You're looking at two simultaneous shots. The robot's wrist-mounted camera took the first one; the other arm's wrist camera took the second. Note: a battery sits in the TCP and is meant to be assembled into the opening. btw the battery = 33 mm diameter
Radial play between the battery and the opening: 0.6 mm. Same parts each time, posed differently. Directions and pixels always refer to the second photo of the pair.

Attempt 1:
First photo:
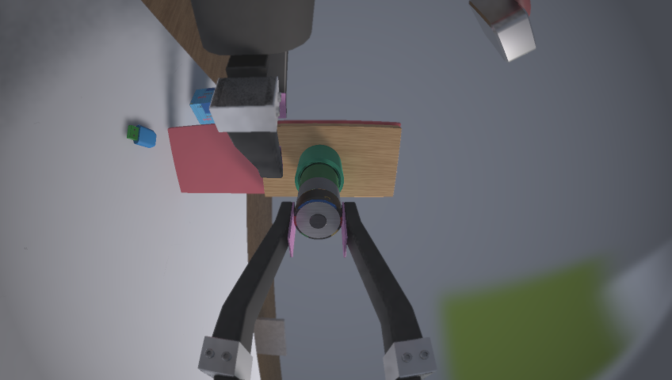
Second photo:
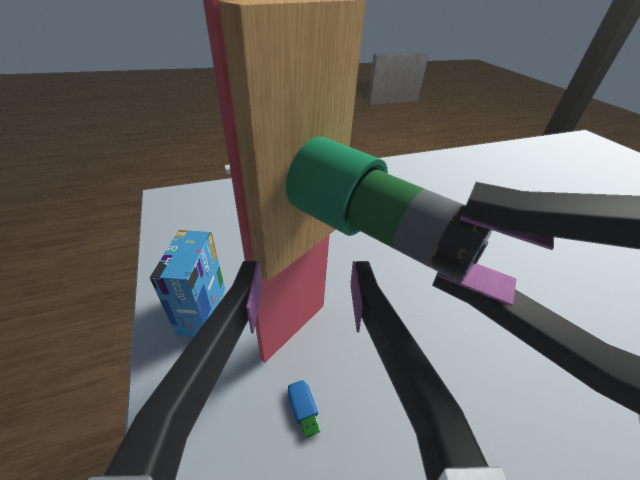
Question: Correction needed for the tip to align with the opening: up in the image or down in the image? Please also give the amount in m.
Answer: 0.000 m
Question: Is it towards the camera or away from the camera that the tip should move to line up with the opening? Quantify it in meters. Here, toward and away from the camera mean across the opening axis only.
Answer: 0.000 m
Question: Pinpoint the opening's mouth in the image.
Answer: x=365, y=199
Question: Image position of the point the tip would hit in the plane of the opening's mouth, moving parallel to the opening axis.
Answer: x=365, y=199

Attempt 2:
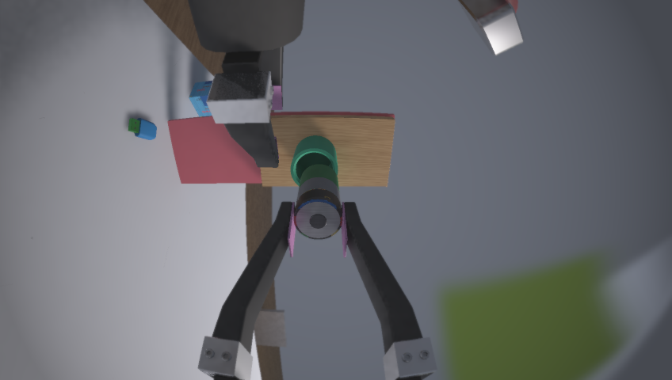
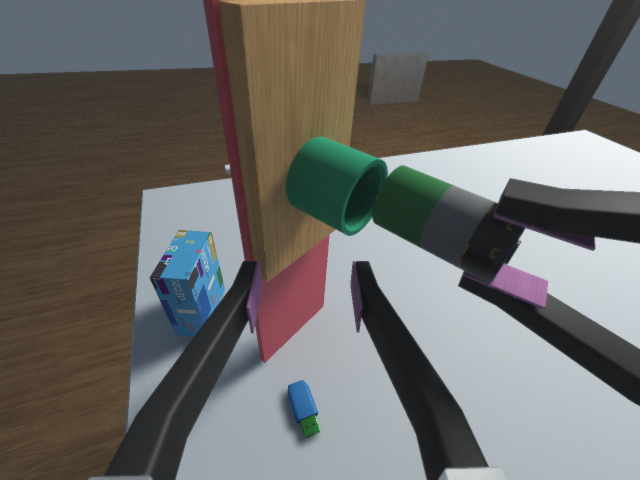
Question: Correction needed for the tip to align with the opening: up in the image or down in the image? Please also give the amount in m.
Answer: 0.007 m down
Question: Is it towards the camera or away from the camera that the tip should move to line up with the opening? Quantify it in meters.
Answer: 0.001 m towards
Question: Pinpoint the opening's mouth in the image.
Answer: x=365, y=199
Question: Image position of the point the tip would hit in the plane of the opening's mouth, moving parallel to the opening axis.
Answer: x=372, y=187

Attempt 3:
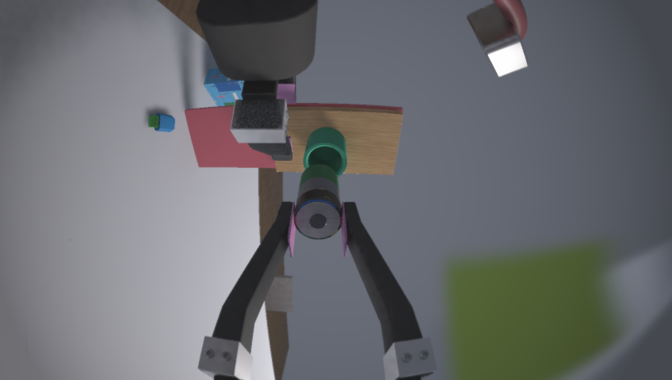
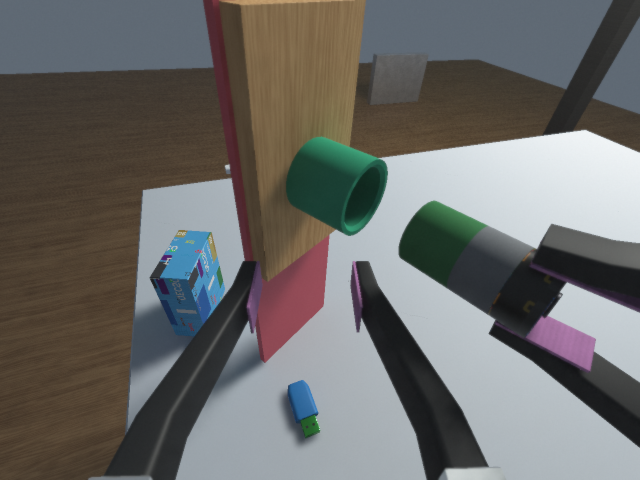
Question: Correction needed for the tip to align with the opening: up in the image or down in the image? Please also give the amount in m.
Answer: 0.003 m up
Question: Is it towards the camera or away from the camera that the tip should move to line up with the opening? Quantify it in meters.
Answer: 0.002 m towards
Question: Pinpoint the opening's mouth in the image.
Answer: x=365, y=199
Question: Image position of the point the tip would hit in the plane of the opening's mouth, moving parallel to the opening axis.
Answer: x=364, y=204

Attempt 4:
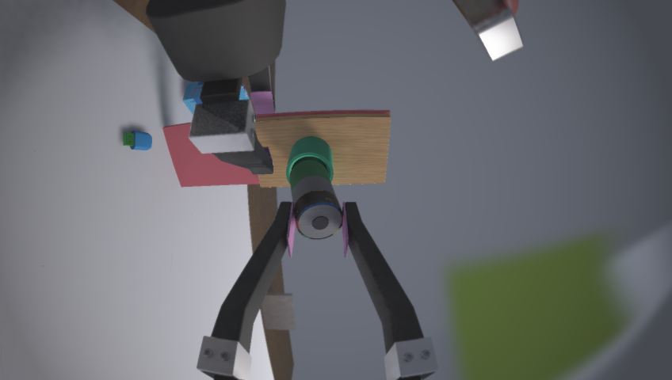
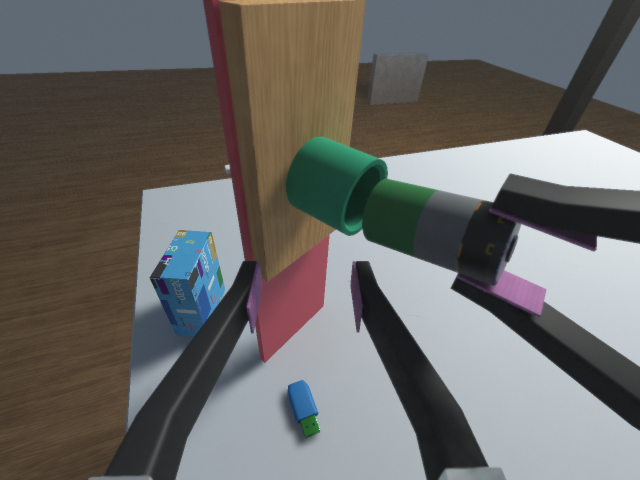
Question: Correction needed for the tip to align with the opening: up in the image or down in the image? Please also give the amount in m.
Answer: 0.002 m up
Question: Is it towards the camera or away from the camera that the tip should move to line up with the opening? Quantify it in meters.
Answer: 0.003 m away
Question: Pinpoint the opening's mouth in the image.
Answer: x=365, y=199
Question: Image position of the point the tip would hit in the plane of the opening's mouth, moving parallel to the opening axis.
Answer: x=362, y=202
